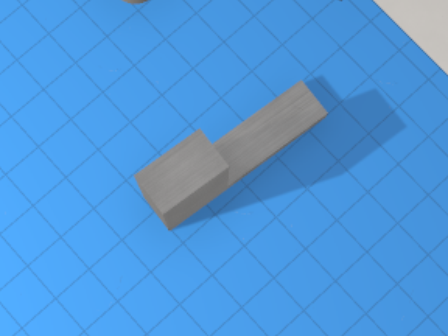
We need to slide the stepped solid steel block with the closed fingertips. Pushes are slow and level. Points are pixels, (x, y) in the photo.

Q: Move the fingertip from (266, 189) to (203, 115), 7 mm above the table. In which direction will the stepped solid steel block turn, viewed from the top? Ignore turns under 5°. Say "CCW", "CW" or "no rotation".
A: CCW
